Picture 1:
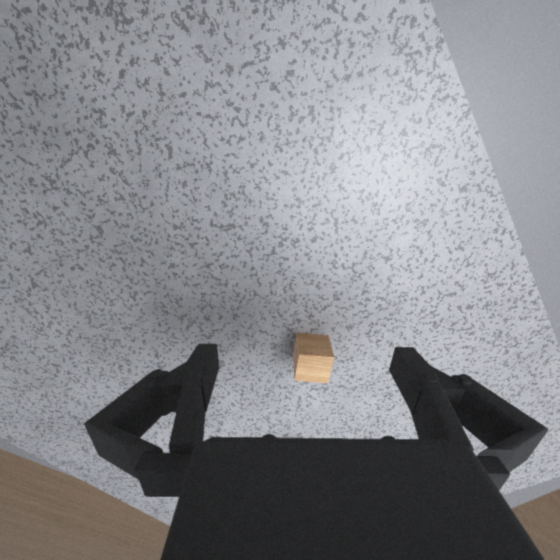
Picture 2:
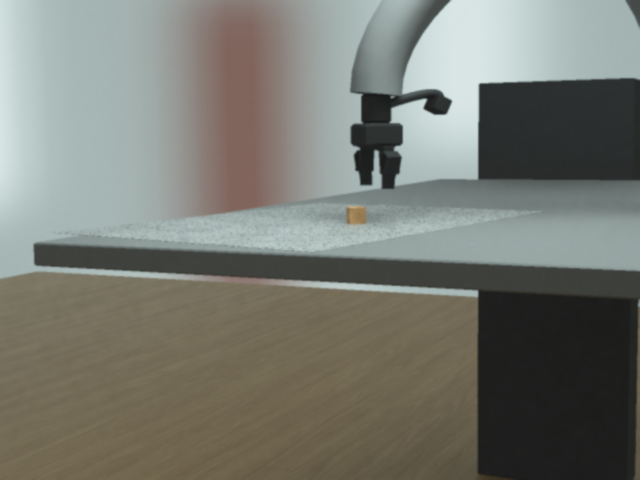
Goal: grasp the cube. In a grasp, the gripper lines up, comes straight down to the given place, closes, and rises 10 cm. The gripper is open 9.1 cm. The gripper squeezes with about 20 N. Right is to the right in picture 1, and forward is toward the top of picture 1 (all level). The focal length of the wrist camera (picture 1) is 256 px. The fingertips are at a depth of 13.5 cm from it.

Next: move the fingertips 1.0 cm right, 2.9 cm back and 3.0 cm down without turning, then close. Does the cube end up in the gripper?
Yes.
